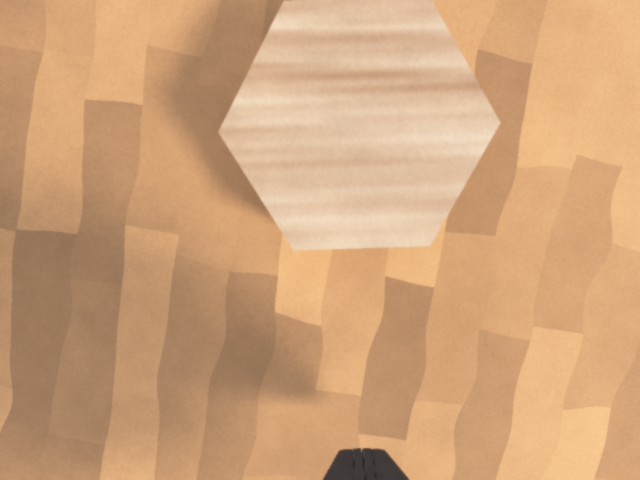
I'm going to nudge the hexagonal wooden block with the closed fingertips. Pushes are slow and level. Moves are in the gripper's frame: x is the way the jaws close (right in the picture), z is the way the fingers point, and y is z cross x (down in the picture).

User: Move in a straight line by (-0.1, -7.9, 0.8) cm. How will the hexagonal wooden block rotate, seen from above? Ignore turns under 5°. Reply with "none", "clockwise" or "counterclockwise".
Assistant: none

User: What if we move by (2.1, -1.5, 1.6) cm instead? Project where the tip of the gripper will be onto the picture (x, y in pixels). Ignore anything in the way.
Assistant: (430, 374)
